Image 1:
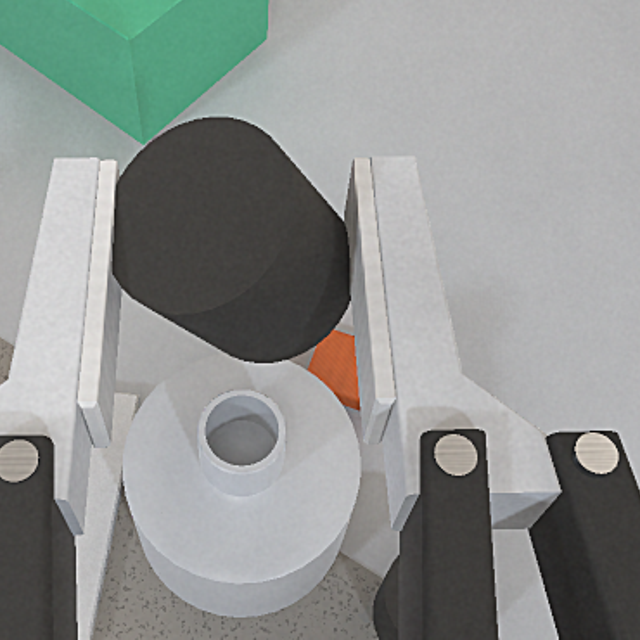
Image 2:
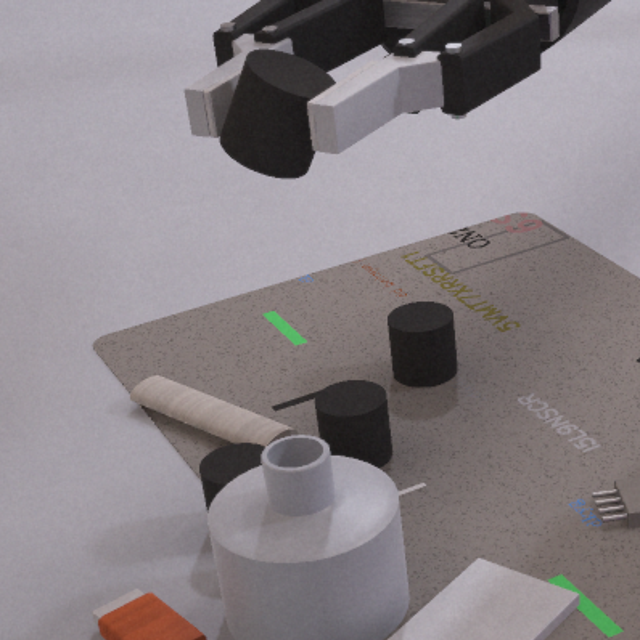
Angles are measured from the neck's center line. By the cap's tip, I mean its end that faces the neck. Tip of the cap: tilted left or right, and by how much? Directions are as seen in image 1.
Right by 23.5°

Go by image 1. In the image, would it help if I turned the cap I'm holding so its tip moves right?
No

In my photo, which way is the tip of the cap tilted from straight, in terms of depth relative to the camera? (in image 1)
Away from the camera

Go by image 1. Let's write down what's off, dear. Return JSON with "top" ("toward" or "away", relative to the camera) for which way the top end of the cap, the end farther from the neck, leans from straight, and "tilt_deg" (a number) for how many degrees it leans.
{"top": "toward", "tilt_deg": 11.3}

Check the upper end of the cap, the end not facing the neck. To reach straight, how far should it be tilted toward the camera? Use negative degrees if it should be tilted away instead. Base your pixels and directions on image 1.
-11.3°

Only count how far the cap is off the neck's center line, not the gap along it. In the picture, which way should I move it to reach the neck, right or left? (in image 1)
left

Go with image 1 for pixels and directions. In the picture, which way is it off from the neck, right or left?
right

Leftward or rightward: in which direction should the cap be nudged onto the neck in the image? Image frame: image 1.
Leftward

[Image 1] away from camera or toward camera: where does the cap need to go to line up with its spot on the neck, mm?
away from camera, 12 mm

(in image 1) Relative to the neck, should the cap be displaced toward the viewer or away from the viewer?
Away from the viewer

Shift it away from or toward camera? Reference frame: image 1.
Away
